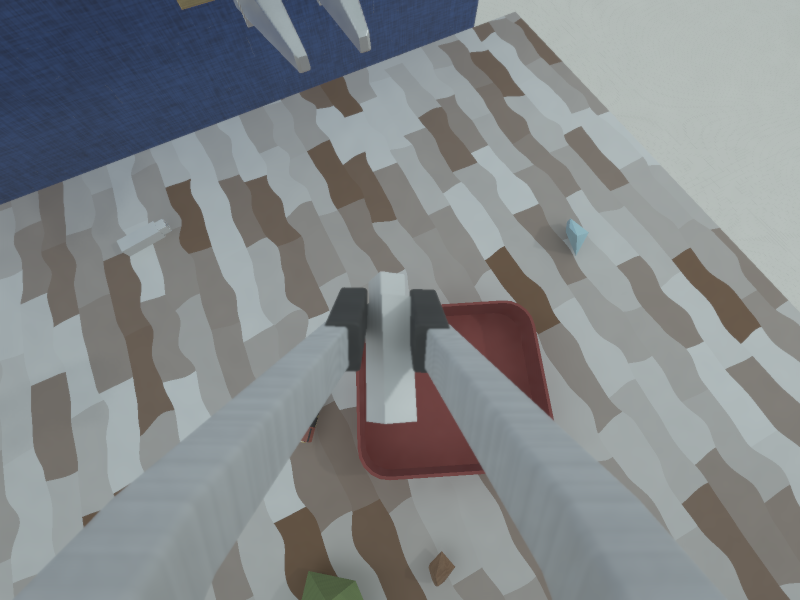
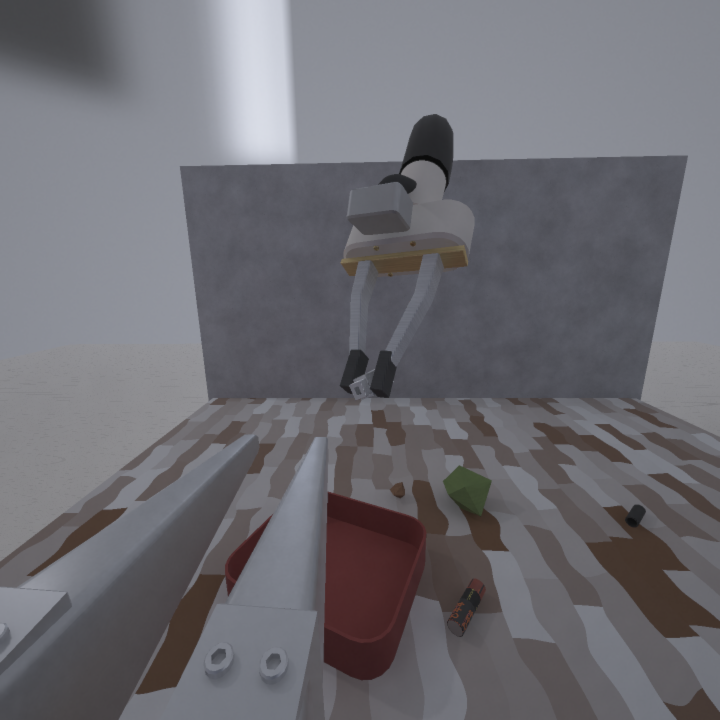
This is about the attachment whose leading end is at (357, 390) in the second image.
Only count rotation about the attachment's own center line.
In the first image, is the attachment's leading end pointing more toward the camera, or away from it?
Away
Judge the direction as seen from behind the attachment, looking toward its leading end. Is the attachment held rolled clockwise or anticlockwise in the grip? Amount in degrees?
Clockwise, 23°
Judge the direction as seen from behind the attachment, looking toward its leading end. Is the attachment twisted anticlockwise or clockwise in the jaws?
Clockwise
